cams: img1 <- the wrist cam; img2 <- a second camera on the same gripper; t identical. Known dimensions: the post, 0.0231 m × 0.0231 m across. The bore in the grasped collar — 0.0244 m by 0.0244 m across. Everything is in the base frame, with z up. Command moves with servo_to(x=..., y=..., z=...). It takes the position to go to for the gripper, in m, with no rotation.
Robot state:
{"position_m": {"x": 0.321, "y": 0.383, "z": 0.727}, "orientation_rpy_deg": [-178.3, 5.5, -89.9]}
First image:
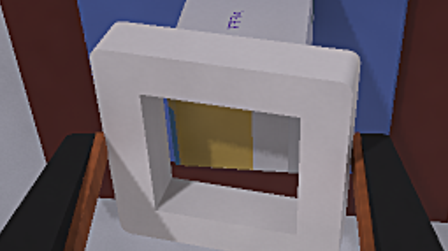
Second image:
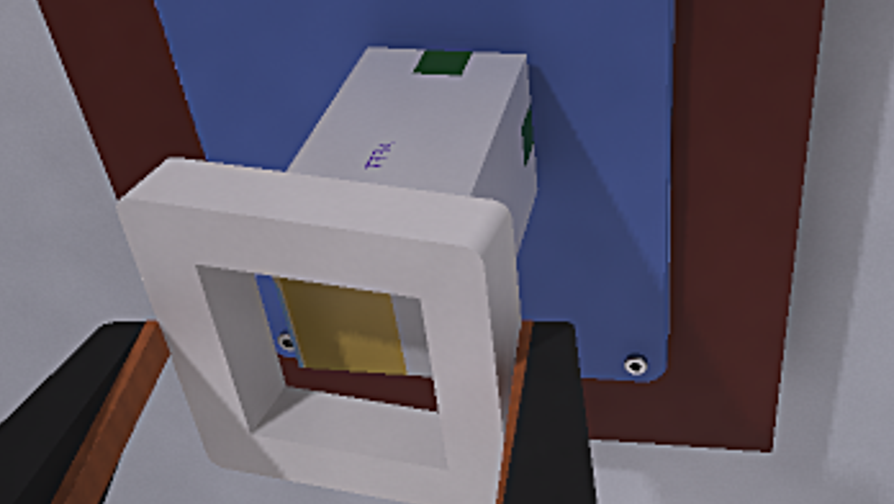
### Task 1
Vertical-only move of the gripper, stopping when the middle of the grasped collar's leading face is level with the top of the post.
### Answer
servo_to(x=0.321, y=0.383, z=0.723)

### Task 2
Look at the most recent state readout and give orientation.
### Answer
[-178.3, 5.5, -89.9]
